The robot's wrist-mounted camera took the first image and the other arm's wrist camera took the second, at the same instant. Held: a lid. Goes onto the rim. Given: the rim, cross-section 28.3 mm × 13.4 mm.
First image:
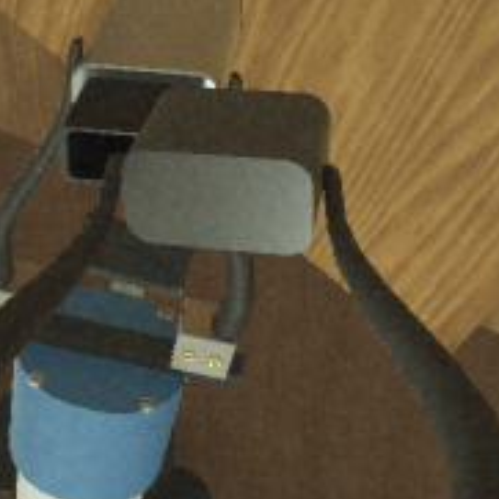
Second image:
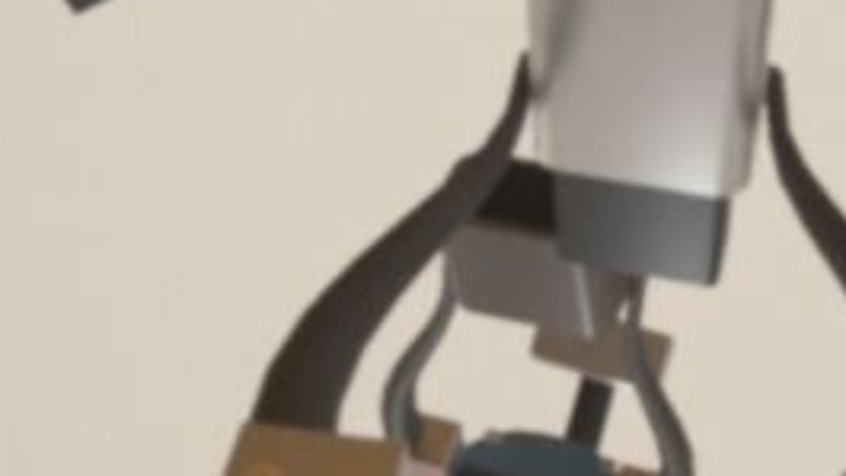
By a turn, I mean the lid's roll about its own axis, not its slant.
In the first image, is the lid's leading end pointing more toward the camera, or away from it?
Away
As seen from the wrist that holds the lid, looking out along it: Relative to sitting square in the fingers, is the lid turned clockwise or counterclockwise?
Counterclockwise
